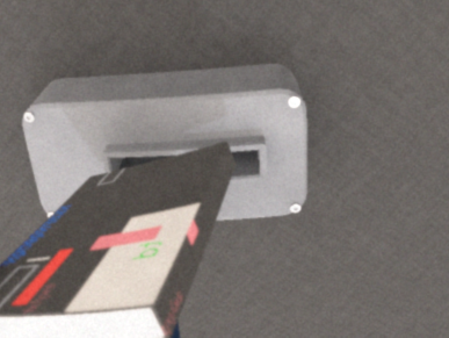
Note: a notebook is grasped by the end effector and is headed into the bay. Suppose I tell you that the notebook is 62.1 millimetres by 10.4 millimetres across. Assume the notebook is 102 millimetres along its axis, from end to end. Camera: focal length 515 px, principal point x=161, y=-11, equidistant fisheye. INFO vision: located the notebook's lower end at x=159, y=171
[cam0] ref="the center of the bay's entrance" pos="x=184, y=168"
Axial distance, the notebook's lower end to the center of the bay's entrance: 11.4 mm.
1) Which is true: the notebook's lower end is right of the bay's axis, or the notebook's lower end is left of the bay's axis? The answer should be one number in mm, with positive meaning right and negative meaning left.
-9.9
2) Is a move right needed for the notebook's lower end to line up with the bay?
yes
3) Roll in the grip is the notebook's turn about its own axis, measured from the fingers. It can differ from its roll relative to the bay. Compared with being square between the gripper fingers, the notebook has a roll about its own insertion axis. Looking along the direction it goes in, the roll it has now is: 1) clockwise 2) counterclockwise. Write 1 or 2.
2
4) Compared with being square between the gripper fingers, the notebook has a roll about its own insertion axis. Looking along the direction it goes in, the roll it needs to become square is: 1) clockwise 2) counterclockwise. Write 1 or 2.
1
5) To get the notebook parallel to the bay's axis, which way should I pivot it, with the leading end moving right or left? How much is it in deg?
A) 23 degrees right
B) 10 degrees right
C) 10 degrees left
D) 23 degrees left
C
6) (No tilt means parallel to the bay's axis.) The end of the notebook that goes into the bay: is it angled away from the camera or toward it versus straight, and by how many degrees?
Away from the camera, 5°
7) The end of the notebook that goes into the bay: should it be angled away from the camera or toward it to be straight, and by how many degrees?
Toward the camera, 5°
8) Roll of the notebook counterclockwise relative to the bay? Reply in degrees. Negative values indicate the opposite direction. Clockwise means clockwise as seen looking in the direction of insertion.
16
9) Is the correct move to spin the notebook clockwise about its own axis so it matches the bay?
yes
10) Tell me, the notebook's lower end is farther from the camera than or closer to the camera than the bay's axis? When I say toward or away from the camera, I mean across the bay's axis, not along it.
closer
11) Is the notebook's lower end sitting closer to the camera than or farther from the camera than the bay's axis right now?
closer
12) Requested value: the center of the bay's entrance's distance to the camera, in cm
22.5 cm
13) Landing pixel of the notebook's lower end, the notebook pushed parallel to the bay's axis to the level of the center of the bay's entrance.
x=162, y=158
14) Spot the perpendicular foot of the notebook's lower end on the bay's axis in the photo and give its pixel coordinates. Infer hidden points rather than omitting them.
x=182, y=182
